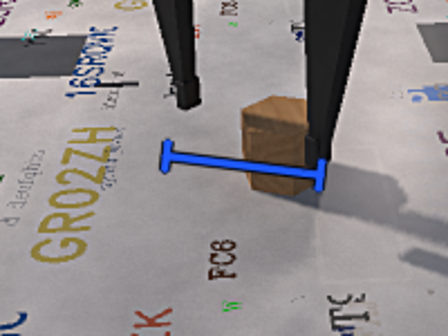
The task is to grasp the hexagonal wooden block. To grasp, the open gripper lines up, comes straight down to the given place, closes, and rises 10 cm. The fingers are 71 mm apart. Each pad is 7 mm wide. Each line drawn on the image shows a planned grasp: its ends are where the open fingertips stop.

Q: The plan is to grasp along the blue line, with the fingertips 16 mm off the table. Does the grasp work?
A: No.
